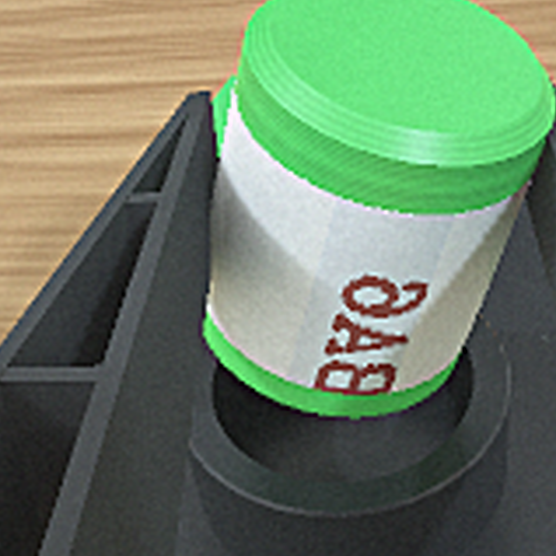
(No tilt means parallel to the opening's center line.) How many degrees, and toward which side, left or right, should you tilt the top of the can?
16 degrees, left
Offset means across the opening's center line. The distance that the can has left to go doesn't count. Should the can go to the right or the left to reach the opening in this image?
The right
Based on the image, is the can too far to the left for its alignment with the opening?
Yes
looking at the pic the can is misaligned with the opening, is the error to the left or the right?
to the left
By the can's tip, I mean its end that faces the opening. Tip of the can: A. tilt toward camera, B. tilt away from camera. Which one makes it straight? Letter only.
A
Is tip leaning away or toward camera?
away
